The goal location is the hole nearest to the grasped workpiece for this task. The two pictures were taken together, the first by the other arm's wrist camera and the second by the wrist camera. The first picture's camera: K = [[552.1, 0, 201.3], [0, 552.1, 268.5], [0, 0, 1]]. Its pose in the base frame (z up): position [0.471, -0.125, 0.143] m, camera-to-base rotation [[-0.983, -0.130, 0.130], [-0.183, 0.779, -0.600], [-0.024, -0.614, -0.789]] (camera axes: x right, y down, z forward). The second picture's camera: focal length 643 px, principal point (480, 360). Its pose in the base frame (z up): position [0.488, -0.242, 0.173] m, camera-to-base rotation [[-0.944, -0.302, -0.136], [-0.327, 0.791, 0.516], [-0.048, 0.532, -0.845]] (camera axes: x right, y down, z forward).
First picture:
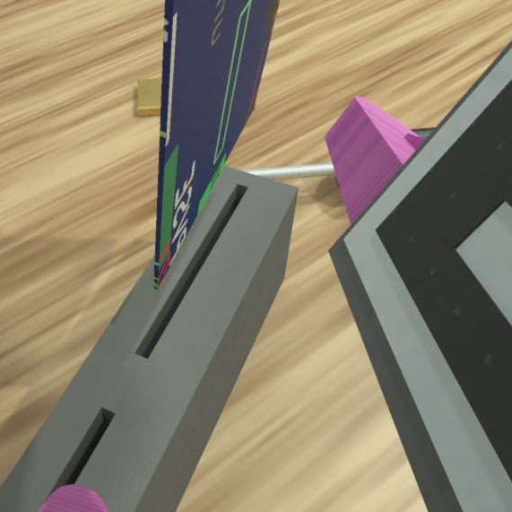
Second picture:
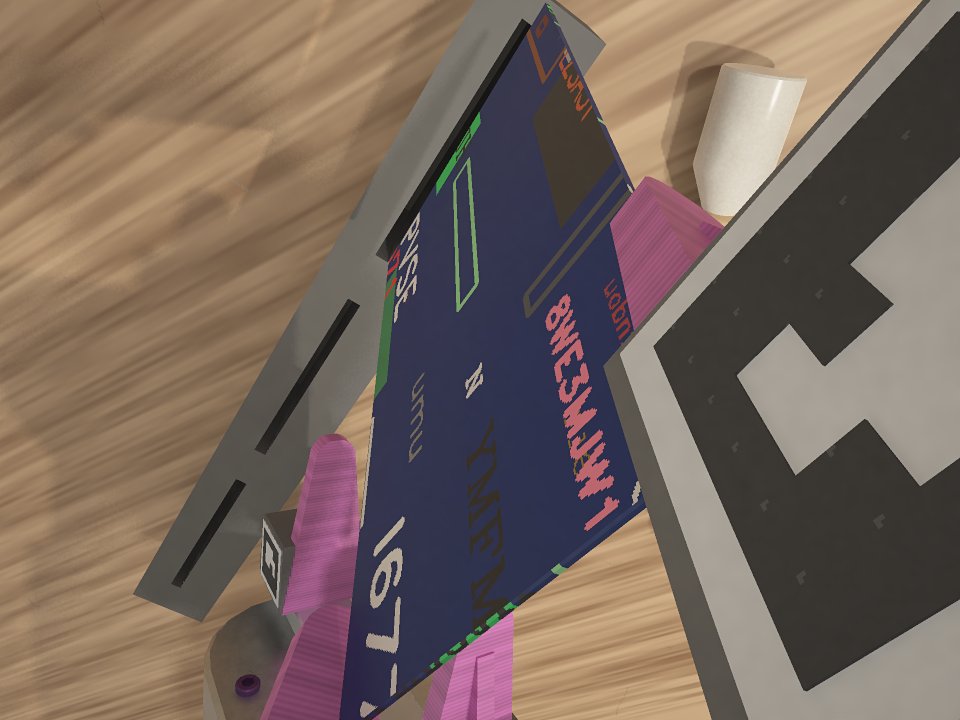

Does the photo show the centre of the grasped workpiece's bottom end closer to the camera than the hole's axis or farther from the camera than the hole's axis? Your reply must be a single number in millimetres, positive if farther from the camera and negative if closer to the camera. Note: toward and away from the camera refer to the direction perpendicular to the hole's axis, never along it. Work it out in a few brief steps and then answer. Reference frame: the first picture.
The first picture: tip at (208, 190), hole at (197, 260)
The second picture: tip at (458, 150), hole at (448, 153)
Let g be the gap along the axis, d the offset away from the first picture's camera, and s the offset to the right in the first picture
s ≈ 3.0 mm
In the first picture it looks 15.4 mm out along the axis: 0.63 g + 0.78 d - 0.01 s = 15.4
In the second picture it looks -1.1 mm out along the axis: 0.26 g - 0.94 d - 0.23 s = -1.1
Solving: g = 17.8 mm, d = 5.4 mm
Answer: 5.4
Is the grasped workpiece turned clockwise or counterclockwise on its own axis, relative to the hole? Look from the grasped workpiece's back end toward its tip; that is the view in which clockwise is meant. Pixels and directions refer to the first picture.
counterclockwise
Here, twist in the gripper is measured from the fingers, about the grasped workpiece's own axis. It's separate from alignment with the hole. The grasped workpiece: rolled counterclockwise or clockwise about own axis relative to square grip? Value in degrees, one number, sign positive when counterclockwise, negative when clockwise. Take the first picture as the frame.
1
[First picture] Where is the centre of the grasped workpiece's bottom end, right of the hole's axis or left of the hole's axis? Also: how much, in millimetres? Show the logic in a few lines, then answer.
Tip at (208, 190), hole at (197, 260)
Gap along the axis ≈ 17.8 mm
Pushed straight in, it lands at (209, 242)
Its miss has a component of 12.3 px right
Scale that way ≈ 4.13 px/mm
Offset = 12.3 / 4.13 = 3.0 mm
Answer: 3.0 mm right
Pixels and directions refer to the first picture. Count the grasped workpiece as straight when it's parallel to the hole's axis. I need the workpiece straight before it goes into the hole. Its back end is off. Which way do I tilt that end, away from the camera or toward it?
Away from the camera.
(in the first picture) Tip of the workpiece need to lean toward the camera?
Yes
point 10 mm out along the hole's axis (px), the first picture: (196, 233)
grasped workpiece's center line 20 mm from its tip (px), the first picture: (219, 126)
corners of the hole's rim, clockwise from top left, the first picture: (237, 183), (248, 187), (147, 358), (134, 353)
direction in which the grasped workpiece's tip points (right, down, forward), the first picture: [-0.09, 0.47, 0.88]
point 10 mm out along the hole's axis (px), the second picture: (443, 166)
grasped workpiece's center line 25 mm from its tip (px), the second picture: (462, 224)
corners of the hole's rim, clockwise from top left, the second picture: (522, 18), (536, 29), (387, 262), (375, 254)
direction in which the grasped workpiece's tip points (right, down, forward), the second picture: [-0.04, -0.68, 0.74]
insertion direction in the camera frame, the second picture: [0.05, -0.53, 0.85]
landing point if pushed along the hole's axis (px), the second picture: (465, 127)
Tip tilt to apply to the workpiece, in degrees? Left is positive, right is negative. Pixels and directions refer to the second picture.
-5°
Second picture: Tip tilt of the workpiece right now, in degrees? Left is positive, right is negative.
+5°
